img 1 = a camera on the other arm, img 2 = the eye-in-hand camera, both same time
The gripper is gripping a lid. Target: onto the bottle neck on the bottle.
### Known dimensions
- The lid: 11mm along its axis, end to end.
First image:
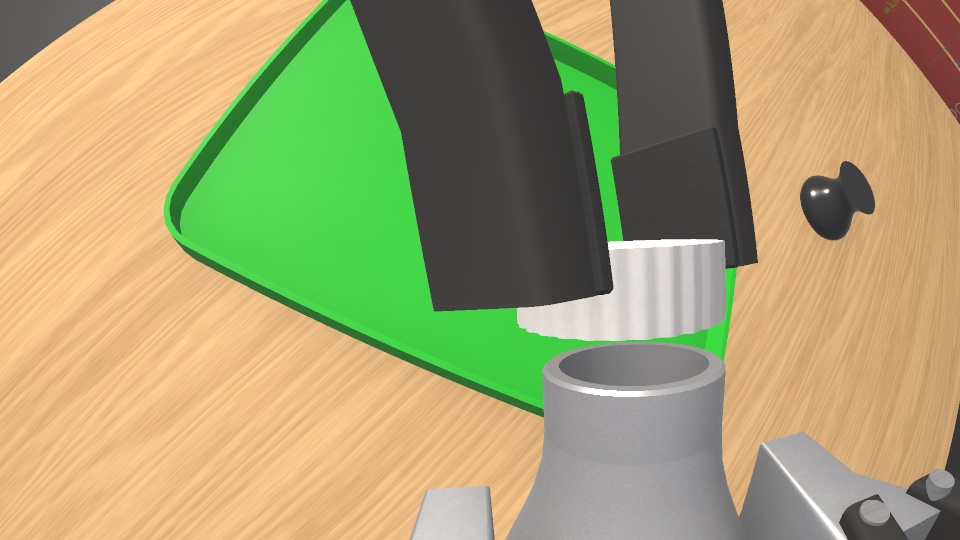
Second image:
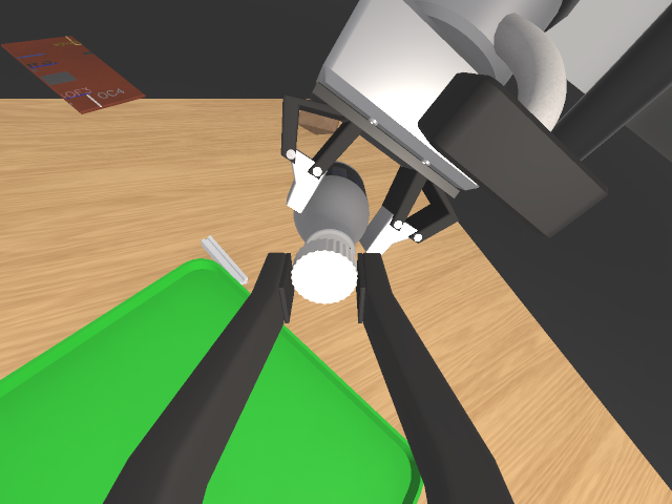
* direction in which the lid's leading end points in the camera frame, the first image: [0.06, 1.00, 0.07]
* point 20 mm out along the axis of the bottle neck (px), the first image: (630, 224)
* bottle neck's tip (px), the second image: (329, 252)
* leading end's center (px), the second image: (325, 265)
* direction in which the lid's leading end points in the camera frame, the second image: [0.00, -0.52, 0.85]
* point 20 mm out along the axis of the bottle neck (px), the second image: (328, 275)
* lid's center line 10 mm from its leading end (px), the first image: (619, 251)

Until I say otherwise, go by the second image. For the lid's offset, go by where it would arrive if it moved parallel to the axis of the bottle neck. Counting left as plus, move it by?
-1.8 mm
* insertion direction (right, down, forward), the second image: [0.00, -0.52, 0.85]
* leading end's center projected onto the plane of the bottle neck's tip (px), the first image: (622, 355)
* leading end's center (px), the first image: (621, 317)

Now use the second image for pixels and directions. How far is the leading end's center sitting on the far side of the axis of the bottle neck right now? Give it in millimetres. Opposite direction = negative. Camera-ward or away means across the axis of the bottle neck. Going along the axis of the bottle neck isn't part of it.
4.2

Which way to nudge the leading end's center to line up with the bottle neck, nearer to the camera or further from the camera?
nearer
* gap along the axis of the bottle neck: 6.0 mm

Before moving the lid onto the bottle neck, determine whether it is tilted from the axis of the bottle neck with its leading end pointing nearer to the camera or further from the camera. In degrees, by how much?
0°
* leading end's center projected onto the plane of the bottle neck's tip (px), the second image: (325, 259)
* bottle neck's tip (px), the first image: (634, 362)
